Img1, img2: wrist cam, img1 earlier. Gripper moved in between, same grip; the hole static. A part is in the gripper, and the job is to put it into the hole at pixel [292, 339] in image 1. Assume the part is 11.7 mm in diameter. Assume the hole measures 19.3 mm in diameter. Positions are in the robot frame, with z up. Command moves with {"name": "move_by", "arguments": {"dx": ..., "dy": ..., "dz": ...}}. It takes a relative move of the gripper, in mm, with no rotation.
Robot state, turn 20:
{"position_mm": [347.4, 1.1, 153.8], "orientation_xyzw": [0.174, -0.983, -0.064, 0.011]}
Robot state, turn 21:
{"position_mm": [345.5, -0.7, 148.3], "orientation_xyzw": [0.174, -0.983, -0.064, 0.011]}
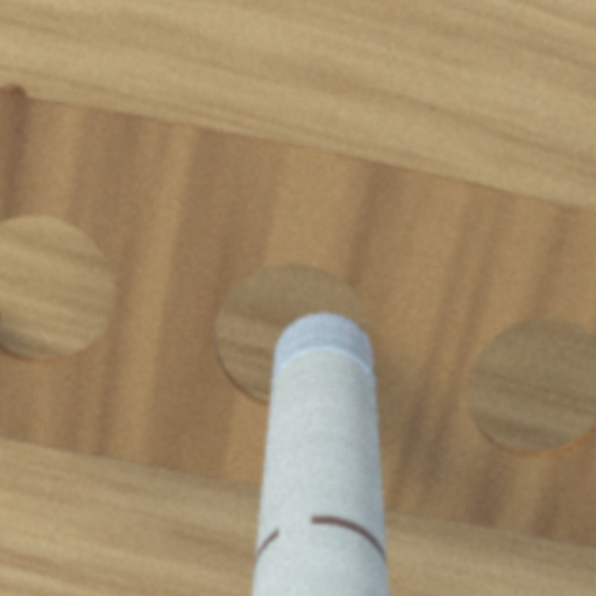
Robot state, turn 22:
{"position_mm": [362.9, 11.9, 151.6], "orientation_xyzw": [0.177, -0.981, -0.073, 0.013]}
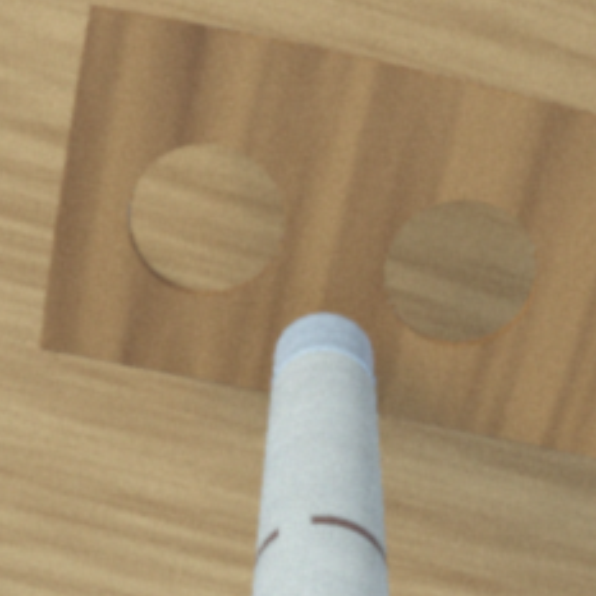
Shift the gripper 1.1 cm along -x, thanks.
{"name": "move_by", "arguments": {"dx": -11.0, "dy": 0.0, "dz": 0.0}}
